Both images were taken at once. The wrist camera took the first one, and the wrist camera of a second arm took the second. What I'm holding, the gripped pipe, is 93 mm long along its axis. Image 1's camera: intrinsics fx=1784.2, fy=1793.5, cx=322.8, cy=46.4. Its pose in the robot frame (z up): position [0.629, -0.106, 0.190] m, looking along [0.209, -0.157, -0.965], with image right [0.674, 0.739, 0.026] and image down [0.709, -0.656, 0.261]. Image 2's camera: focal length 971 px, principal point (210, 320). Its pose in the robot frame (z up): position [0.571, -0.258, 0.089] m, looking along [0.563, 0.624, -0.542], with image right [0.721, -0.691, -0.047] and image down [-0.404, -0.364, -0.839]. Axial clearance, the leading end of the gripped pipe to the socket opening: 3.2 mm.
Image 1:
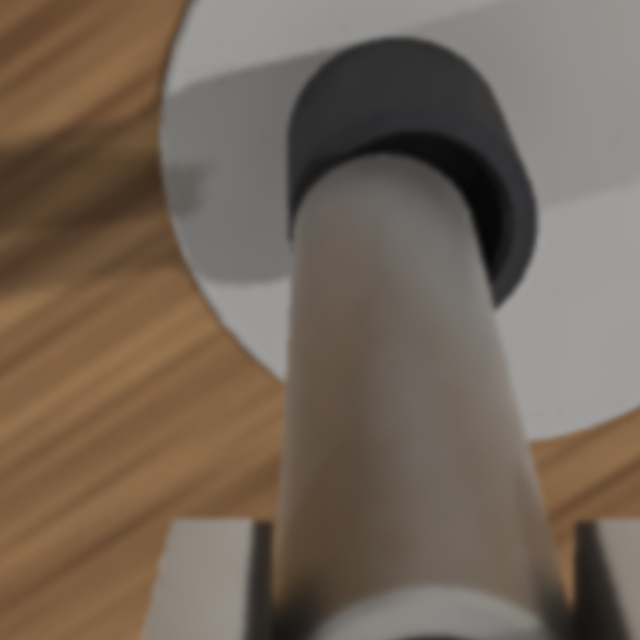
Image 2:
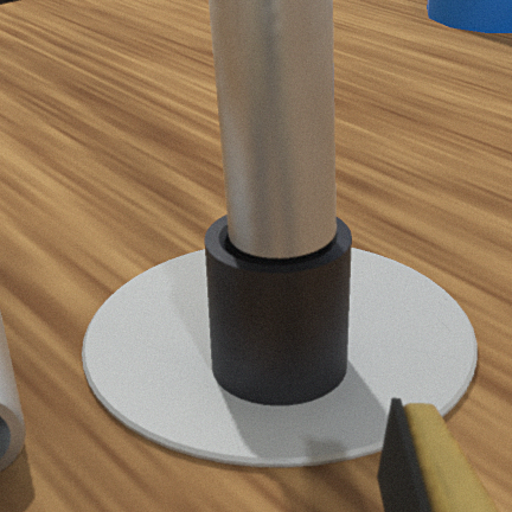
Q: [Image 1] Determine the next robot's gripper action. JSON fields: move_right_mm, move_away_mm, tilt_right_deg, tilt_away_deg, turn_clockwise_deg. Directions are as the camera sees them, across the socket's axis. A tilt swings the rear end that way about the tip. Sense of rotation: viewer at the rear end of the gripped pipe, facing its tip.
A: {"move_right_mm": 3.7, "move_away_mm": 0.1, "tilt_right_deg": 1, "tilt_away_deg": 2, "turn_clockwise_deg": 0}
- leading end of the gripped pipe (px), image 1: (383, 242)
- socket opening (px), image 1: (413, 227)
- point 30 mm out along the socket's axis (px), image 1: (436, 337)
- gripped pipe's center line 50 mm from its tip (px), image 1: (402, 438)
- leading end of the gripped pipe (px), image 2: (282, 230)
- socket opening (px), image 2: (277, 236)
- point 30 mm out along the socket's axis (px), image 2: (276, 86)
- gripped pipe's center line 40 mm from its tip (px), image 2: (271, 19)
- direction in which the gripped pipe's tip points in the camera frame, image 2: [0.09, 0.82, 0.56]
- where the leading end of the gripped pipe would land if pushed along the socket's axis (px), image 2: (282, 245)
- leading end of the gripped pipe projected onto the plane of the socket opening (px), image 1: (381, 232)
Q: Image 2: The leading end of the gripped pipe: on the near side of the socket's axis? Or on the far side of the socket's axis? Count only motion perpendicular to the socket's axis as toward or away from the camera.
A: near side
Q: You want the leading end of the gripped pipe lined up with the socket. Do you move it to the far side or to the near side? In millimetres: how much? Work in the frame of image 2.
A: far side, 4 mm
